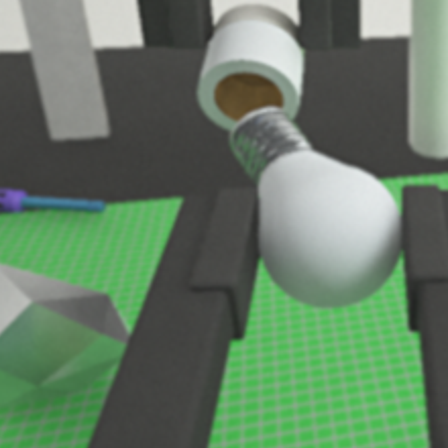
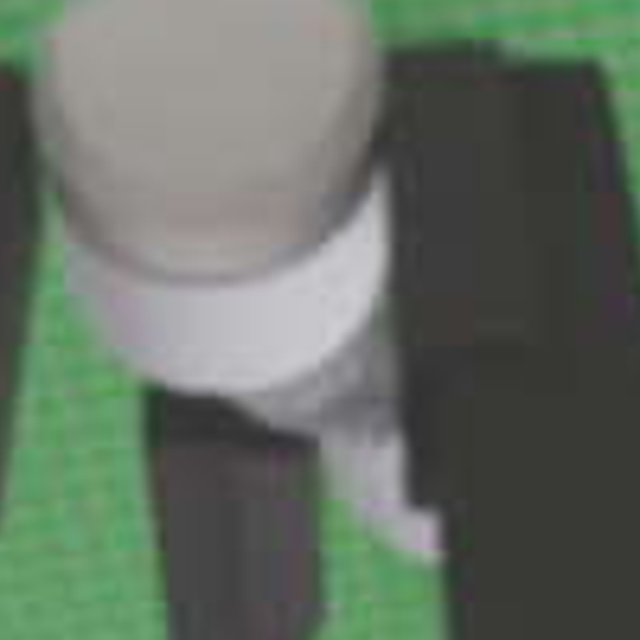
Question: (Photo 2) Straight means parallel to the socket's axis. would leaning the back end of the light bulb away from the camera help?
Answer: no

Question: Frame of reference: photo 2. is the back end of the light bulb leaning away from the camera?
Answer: yes

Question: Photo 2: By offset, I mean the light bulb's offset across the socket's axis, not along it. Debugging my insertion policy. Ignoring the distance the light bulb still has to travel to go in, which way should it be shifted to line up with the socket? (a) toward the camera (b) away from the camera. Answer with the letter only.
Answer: b

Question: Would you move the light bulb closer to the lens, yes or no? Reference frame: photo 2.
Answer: No

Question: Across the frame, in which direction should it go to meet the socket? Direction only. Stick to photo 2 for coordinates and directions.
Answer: left

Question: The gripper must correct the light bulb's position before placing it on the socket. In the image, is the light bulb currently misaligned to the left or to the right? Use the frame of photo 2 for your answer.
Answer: To the right

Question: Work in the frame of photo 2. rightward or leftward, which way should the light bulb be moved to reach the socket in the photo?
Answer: leftward

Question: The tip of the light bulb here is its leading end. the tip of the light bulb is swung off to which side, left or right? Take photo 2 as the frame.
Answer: left
